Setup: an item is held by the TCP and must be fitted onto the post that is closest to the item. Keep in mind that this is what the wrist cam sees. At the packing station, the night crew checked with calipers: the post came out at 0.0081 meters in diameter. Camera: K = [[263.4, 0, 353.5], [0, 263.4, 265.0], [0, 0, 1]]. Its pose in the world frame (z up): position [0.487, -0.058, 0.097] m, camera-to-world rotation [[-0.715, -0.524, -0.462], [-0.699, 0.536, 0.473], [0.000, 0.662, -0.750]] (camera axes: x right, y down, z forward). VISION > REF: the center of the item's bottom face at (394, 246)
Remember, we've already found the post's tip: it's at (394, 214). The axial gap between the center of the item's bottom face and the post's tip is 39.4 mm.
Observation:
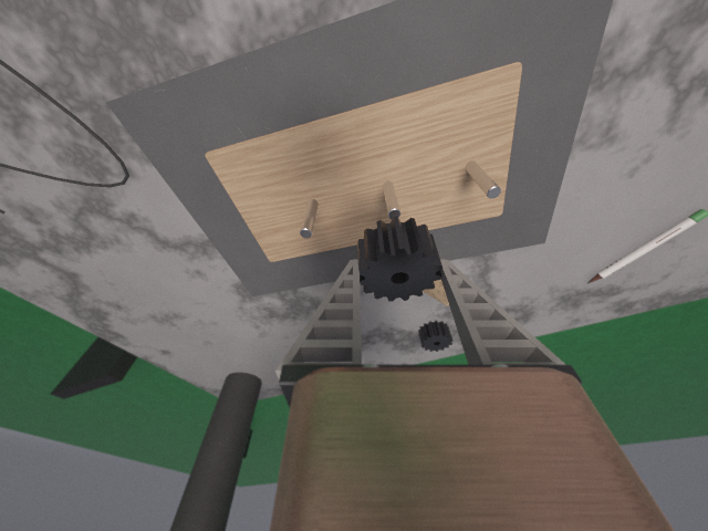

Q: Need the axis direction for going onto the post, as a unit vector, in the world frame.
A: [0.00, 0.00, -1.00]

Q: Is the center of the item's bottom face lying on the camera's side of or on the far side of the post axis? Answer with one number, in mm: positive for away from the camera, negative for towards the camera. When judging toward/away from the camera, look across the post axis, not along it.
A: -5.9

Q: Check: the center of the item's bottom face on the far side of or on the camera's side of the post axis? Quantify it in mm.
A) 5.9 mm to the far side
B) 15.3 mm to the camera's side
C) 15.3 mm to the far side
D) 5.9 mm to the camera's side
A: D

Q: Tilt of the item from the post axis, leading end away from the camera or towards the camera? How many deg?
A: 7° towards

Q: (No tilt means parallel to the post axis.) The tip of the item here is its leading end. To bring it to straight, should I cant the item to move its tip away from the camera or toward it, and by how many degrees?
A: Tip away from the camera, 7°

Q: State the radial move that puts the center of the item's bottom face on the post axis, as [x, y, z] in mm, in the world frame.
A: [-6.8, 0.0, 0.0]

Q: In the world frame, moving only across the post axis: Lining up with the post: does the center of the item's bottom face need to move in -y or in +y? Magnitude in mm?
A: 0.0 mm

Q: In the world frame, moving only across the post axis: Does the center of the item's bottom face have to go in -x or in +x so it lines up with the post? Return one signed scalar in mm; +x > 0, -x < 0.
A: -6.8

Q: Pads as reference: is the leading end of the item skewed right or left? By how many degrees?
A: 1° left

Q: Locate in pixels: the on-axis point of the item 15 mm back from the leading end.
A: (398, 268)

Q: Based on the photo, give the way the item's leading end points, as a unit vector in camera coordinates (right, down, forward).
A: [-0.01, -0.75, 0.66]

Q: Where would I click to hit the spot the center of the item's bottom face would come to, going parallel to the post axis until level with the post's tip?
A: (387, 208)

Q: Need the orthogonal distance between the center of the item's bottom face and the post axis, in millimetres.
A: 6.8
